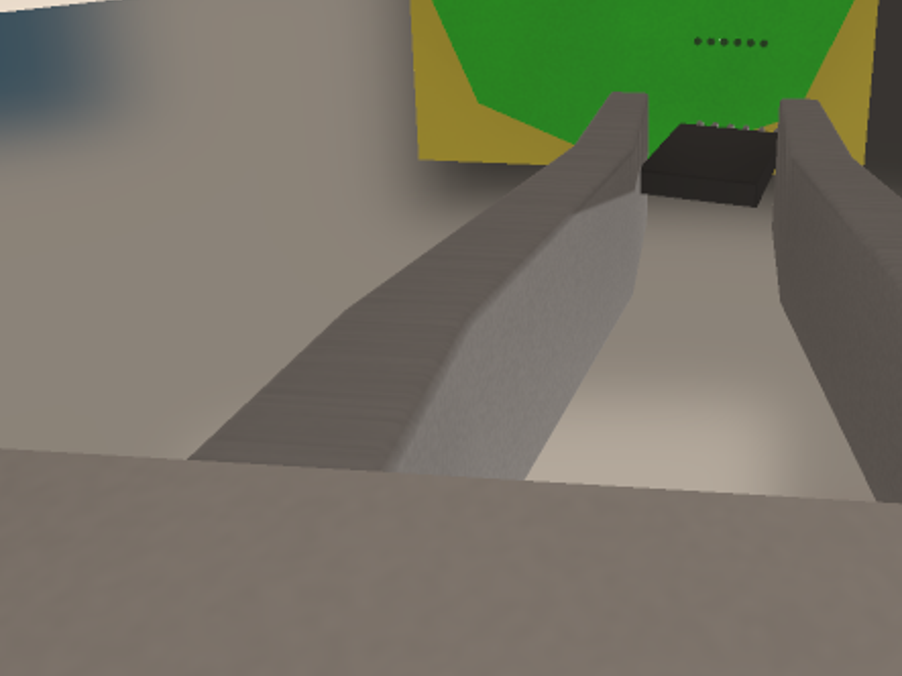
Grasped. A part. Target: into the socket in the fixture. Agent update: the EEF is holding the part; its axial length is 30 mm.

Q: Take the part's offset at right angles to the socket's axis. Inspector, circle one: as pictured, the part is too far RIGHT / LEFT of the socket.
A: Right
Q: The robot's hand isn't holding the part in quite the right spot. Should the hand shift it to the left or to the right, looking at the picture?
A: It should shift it to the left.
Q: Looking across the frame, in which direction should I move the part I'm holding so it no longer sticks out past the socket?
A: To the left.
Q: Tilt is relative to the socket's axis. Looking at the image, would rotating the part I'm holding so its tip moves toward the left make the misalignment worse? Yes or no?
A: No
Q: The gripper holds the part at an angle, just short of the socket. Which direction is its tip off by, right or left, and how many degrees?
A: Right, 12 degrees
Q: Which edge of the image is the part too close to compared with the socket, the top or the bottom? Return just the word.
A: bottom
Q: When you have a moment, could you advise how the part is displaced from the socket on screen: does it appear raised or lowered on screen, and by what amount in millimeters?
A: Lowered, 7.1 mm
